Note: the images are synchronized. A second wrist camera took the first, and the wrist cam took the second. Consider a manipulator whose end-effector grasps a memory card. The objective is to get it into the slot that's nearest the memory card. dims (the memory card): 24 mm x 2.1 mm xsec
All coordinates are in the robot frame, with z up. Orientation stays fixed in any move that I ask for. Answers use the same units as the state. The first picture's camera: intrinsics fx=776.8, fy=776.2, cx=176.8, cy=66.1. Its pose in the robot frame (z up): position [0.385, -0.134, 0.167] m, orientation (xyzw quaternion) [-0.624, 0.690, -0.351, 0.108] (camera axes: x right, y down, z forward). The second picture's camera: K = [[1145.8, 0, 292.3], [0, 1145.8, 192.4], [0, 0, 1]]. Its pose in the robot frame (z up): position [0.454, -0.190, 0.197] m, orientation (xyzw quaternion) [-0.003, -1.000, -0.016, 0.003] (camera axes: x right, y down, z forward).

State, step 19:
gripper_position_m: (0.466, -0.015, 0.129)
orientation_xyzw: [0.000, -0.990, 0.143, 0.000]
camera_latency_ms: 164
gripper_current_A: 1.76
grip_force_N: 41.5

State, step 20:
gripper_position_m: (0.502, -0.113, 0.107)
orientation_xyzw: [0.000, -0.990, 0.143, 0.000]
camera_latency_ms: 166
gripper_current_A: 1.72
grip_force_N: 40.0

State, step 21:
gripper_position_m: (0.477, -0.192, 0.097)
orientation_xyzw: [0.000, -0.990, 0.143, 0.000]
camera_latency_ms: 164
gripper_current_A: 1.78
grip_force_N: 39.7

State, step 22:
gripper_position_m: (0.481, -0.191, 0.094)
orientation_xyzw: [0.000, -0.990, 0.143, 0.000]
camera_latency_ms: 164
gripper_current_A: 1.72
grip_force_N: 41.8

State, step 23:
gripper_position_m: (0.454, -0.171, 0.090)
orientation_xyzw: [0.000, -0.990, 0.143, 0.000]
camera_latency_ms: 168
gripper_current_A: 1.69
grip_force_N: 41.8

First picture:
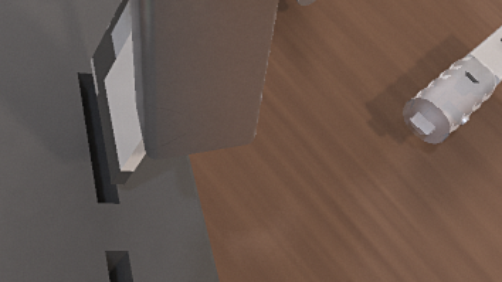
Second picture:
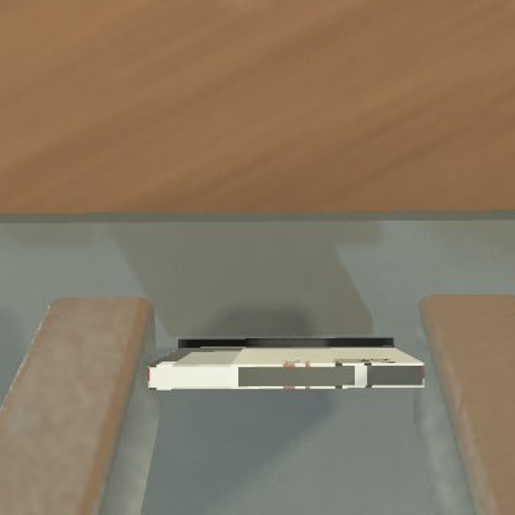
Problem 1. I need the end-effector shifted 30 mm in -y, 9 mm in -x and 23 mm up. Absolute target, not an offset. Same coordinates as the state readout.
(0.445, -0.201, 0.113)

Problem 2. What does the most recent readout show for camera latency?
168 ms

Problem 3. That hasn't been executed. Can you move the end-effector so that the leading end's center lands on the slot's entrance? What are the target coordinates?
(0.454, -0.170, 0.086)
